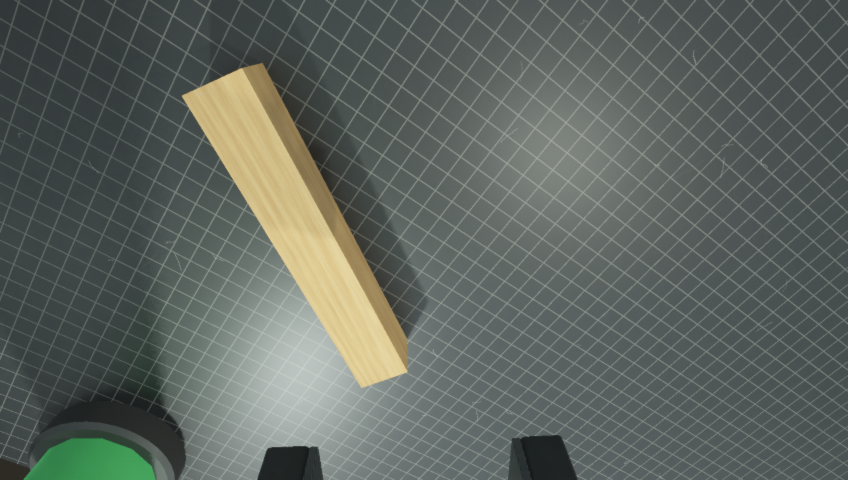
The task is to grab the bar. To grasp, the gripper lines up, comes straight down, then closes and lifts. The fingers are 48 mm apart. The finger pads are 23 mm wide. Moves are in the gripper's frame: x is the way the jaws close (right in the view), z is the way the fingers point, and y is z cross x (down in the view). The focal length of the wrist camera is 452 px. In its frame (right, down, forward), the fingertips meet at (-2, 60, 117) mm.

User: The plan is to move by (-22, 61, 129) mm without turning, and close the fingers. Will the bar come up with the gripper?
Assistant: Yes
